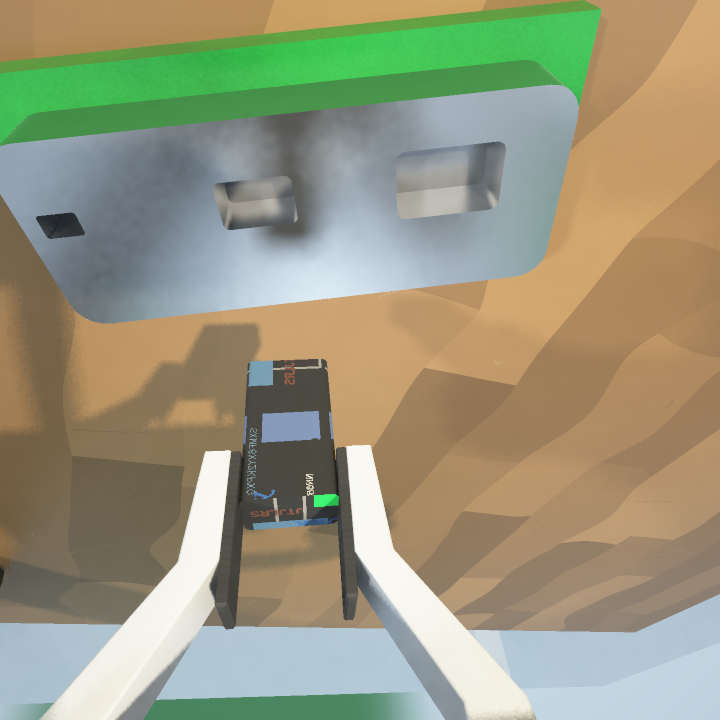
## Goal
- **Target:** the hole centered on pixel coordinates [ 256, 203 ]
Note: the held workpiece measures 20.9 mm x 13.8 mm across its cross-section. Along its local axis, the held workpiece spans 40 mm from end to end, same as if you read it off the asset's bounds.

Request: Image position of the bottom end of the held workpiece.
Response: (288, 377)

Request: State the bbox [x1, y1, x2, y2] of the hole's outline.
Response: [210, 175, 298, 230]

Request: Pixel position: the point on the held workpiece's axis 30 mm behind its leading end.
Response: (290, 473)

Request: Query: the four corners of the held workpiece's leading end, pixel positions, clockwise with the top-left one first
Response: (247, 361), (327, 358), (326, 392), (252, 395)

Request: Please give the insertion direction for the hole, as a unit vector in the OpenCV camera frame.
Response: [-0.10, -0.71, 0.69]

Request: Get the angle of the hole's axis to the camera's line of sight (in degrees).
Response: 29°

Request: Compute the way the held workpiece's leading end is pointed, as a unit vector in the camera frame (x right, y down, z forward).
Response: [-0.11, -0.72, 0.68]

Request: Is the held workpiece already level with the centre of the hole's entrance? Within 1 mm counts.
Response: No

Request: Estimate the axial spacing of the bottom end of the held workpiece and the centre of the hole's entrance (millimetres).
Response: 36 mm

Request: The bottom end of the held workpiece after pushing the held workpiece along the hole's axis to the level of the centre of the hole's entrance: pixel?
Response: (288, 294)

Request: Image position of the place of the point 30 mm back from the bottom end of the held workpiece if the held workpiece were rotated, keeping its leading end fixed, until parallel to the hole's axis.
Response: (288, 473)

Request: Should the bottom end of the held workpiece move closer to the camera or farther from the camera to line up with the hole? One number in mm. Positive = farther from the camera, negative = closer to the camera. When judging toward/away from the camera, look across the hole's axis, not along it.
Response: -31

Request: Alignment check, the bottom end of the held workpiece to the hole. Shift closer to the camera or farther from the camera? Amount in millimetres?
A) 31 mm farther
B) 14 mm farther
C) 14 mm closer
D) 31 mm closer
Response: D

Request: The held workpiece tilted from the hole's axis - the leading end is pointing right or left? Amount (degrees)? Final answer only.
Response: Left, 1°

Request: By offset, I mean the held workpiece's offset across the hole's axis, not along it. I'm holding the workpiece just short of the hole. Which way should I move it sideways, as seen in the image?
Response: Left.

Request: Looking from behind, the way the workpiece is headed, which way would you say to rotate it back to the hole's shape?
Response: Counterclockwise.

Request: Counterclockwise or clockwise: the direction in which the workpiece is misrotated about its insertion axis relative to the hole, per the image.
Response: clockwise
